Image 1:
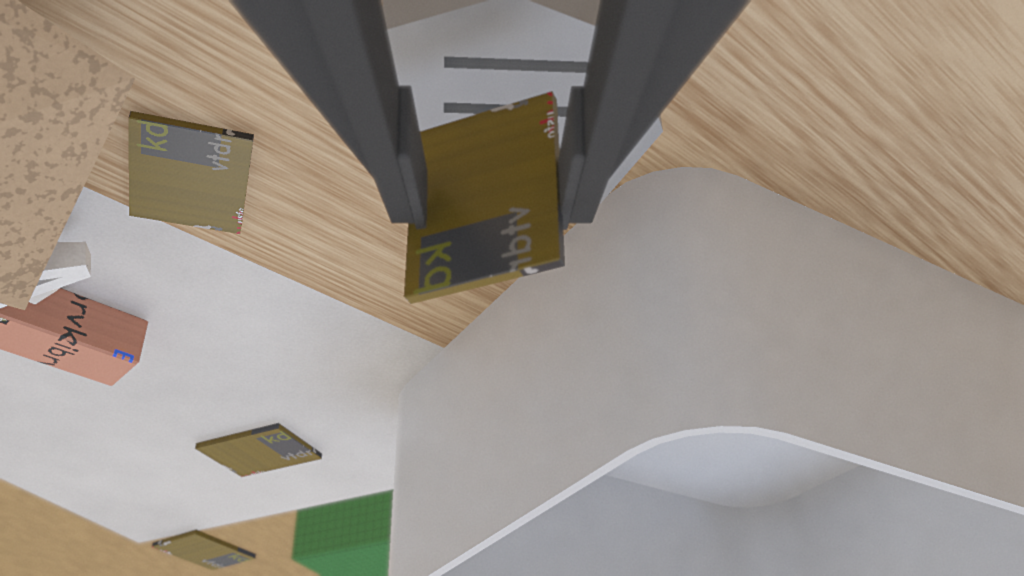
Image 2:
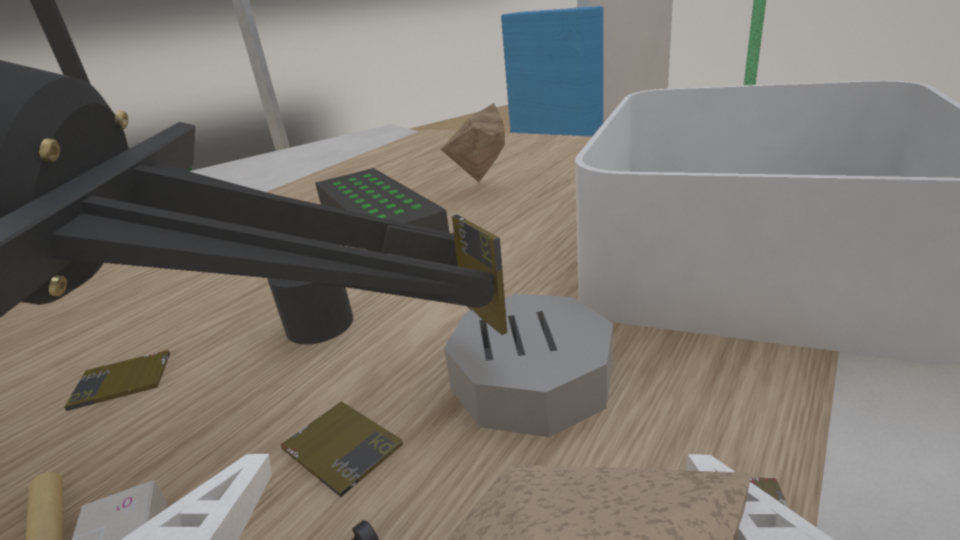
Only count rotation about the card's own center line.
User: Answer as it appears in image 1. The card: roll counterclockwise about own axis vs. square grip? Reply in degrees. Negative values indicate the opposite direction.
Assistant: 24

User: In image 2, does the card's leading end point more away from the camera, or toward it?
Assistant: away

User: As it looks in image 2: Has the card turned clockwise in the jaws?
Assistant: no

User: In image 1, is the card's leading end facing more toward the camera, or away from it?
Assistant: away

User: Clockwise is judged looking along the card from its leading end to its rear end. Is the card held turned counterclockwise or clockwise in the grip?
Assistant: clockwise
